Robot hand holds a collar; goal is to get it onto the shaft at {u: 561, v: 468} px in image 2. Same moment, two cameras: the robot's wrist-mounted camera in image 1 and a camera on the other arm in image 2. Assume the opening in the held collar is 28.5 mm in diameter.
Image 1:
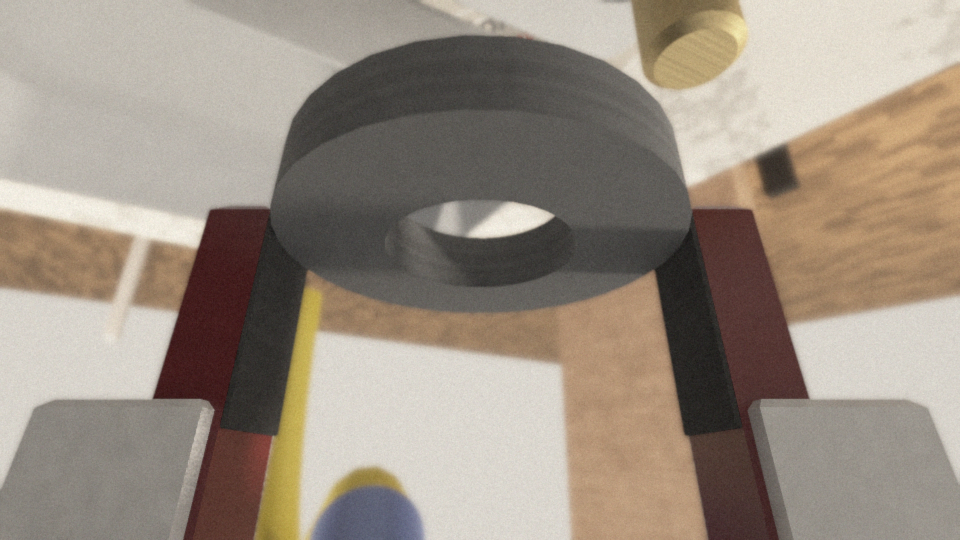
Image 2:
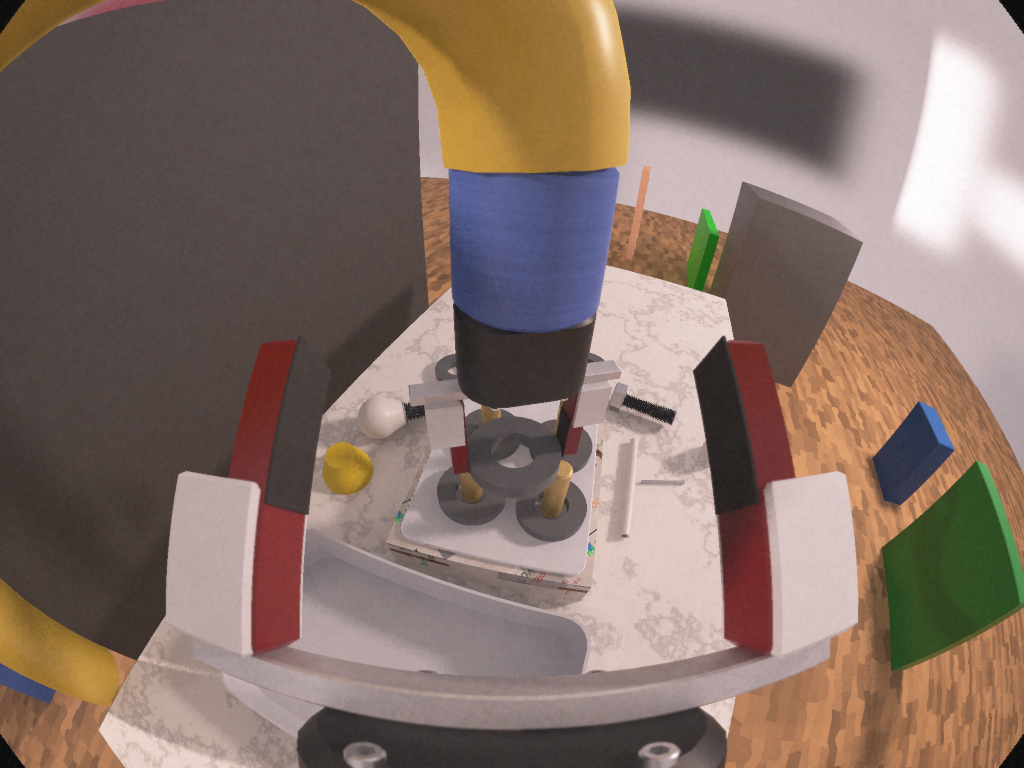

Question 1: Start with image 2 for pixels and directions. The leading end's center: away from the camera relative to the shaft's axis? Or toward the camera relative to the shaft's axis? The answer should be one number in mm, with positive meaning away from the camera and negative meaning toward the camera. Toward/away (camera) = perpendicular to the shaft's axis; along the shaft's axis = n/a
-18

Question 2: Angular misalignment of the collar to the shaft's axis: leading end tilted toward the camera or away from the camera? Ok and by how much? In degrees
Toward, 3.0 degrees

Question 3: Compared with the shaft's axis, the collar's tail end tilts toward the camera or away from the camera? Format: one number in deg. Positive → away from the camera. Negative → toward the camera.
+3.0

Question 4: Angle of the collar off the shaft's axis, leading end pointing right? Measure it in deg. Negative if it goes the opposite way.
+0.8
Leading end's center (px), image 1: (481, 195)
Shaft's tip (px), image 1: (694, 61)
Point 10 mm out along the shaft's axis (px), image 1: (704, 107)
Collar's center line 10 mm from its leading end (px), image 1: (481, 251)
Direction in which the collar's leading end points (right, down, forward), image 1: [0.00, -0.91, 0.42]
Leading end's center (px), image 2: (513, 460)
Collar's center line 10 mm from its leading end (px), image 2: (514, 449)
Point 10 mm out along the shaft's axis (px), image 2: (563, 460)
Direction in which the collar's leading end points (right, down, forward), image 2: [-0.04, 0.77, 0.64]
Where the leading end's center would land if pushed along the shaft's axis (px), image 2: (511, 481)
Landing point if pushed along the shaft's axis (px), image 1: (482, 73)

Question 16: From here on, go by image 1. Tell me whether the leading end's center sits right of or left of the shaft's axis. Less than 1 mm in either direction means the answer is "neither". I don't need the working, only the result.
Left

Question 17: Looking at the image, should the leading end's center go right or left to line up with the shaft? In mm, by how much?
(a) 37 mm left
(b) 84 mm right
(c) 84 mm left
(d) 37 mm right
d
